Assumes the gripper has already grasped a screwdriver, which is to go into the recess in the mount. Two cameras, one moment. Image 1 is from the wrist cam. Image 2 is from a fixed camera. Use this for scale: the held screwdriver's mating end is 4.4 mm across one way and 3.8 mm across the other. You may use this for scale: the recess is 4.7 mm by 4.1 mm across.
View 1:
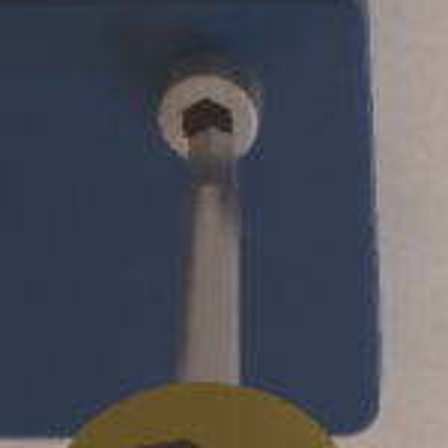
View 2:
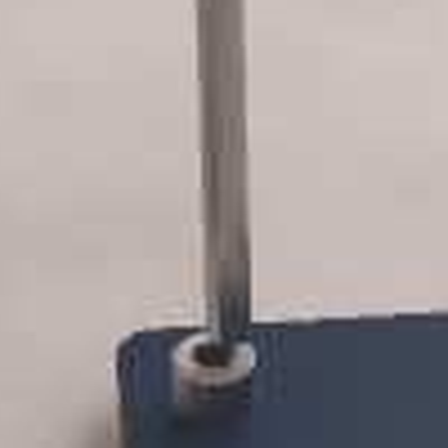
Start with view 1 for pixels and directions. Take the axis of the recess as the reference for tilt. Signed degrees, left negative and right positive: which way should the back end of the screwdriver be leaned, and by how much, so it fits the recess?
-5.6°
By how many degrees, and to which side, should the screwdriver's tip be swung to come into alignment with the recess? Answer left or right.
5.6 degrees, right
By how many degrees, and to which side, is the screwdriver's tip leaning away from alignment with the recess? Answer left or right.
5.6 degrees, left
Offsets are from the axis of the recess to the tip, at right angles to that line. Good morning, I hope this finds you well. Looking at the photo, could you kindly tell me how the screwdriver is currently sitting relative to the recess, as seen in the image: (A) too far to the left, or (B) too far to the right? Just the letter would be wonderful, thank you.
B
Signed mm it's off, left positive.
-1 mm
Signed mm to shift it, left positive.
1 mm
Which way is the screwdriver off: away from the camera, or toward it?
away
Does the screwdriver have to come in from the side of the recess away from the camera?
Yes
